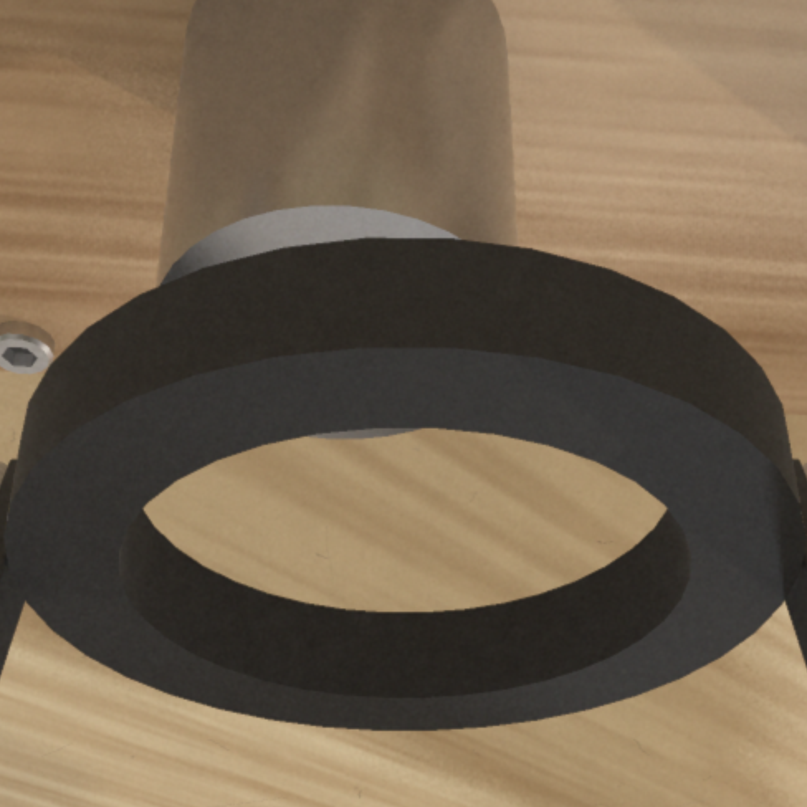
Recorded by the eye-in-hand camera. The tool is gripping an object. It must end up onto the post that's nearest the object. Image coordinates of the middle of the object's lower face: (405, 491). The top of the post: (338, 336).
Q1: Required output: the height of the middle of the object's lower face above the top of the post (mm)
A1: 10 mm
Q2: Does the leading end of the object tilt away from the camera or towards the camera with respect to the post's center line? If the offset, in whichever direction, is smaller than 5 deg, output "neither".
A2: neither
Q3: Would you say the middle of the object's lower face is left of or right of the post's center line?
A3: Right
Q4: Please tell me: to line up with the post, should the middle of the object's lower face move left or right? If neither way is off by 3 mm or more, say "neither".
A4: Left
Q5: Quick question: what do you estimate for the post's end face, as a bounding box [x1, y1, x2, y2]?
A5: [153, 205, 522, 439]
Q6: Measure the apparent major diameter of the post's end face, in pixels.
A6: 370 px
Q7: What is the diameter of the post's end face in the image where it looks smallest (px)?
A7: 231 px
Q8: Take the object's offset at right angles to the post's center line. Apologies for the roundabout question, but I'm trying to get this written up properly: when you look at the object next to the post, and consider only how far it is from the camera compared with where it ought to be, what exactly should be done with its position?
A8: Move it closer to the camera
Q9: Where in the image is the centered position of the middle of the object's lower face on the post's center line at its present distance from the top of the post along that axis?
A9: (334, 469)
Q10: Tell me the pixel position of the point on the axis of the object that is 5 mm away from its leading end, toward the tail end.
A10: (405, 564)
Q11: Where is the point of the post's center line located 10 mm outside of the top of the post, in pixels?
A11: (334, 472)
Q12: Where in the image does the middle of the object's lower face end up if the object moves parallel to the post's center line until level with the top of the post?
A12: (405, 360)
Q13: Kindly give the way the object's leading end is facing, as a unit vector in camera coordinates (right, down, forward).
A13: [0.00, -0.87, 0.49]
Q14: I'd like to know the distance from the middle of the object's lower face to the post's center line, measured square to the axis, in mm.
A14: 5 mm
